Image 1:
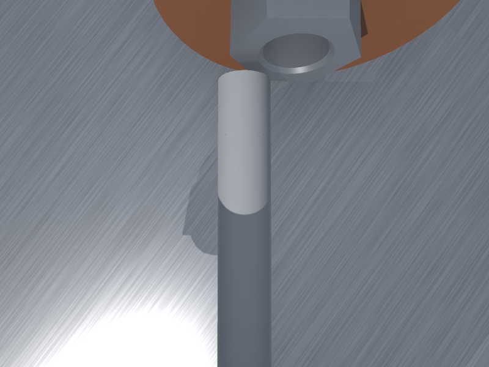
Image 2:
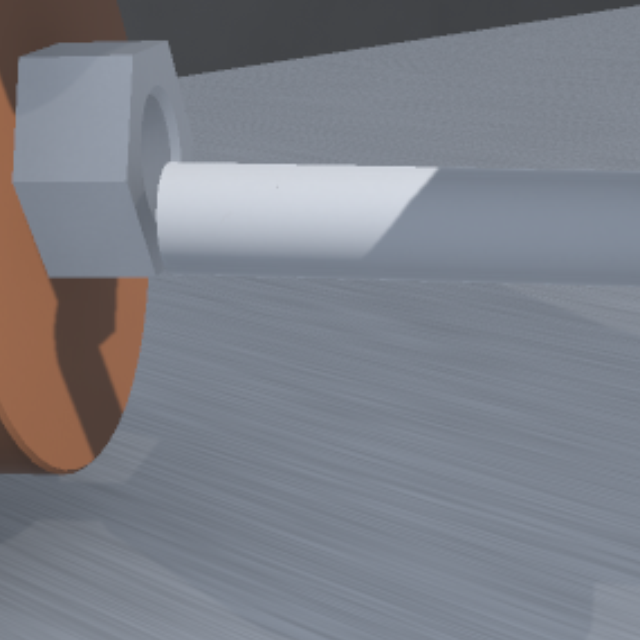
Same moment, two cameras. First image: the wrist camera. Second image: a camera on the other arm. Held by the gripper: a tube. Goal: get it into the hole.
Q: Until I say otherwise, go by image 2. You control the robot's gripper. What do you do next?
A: Move the tube 6.7 mm up in the image and 9.9 mm away from the camera. Then guide it straight in.

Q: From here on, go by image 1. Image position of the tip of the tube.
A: [244, 81]

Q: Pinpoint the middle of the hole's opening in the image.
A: [295, 56]

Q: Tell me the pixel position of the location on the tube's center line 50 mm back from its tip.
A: [244, 299]

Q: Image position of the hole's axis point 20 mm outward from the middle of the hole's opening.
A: [294, 148]

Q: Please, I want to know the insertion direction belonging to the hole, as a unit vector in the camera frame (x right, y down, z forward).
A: [0.02, -1.00, 0.06]

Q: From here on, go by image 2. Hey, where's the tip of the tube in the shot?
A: [171, 218]

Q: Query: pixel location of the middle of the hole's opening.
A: [161, 158]

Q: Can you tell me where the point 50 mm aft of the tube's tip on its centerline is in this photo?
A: [616, 229]

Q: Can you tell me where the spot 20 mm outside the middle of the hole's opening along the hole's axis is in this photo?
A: [328, 156]

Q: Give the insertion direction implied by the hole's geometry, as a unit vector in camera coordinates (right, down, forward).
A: [-0.99, -0.04, 0.15]

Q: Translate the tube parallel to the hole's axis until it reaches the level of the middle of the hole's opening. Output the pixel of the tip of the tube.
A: [139, 219]

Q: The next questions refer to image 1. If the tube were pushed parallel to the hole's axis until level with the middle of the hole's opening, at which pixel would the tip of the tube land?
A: [244, 66]
